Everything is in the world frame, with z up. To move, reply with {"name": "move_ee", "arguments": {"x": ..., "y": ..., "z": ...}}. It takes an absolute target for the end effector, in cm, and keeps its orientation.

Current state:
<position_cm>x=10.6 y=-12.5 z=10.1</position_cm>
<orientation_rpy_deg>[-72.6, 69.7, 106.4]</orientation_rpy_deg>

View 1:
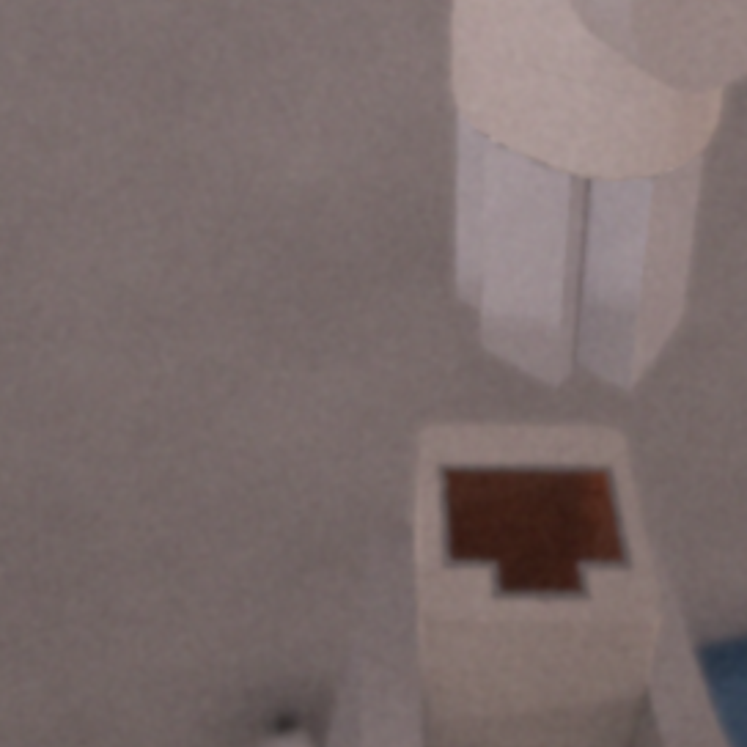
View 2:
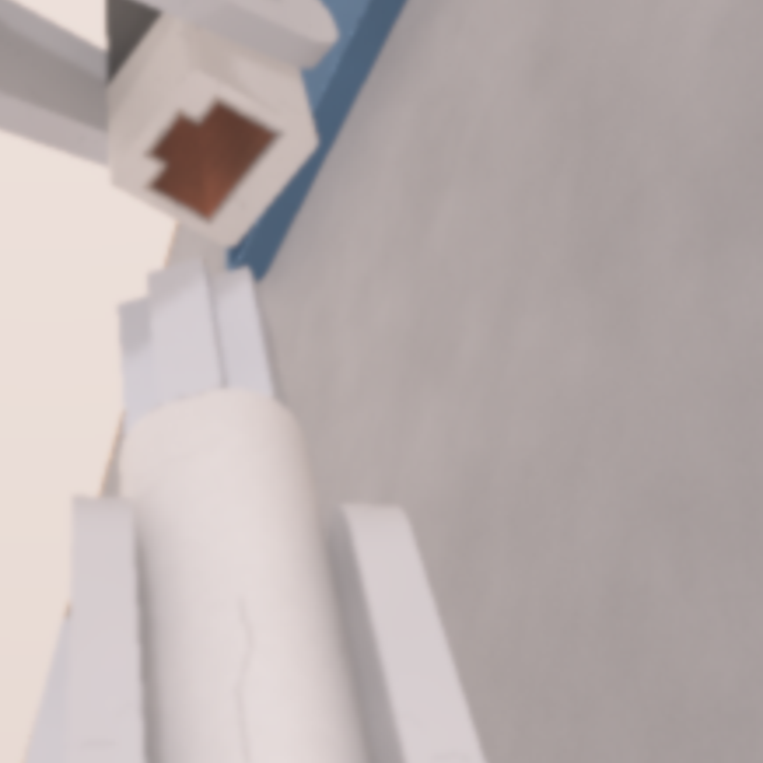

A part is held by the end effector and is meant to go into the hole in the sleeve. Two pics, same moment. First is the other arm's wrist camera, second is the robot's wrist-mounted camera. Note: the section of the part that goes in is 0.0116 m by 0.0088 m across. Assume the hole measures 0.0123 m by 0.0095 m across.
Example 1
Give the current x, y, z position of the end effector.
x=10.6 y=-12.5 z=10.1
